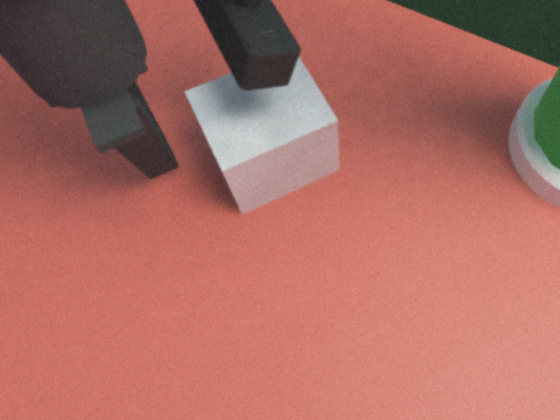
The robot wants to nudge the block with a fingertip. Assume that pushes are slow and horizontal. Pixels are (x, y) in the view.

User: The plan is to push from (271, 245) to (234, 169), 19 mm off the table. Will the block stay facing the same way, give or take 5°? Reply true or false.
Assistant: false
